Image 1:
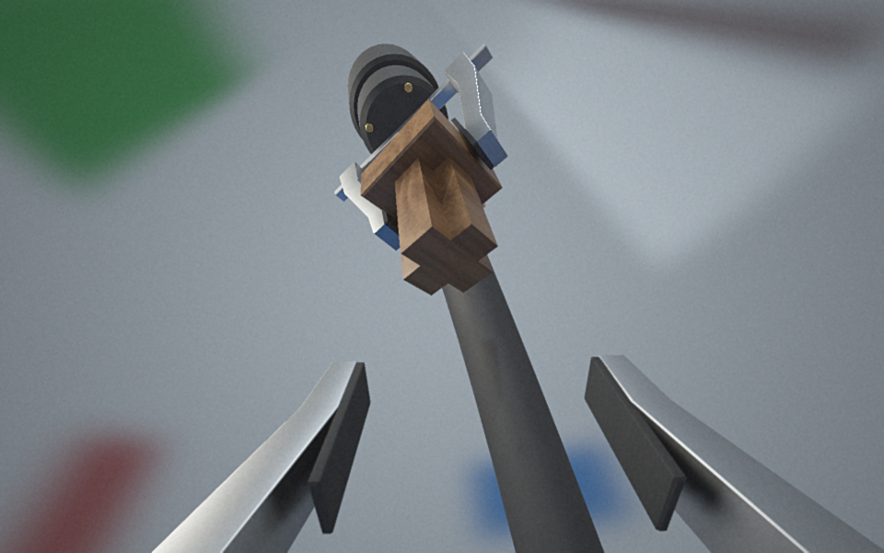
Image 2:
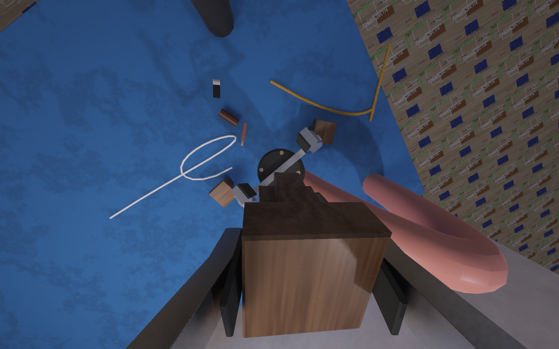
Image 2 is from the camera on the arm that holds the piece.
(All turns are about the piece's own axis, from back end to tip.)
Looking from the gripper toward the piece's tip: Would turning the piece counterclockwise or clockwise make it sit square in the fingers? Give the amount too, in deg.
counterclockwise, 6°
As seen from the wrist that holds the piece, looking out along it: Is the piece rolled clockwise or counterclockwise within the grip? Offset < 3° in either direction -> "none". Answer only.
clockwise
